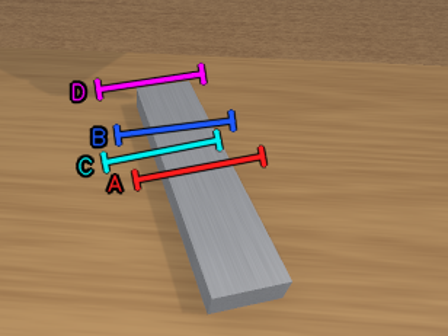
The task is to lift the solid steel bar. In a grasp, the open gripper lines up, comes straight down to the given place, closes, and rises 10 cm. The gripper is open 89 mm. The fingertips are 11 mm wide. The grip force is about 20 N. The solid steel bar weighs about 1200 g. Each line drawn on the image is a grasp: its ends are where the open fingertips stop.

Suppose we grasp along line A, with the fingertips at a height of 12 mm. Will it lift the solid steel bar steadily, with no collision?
Yes.
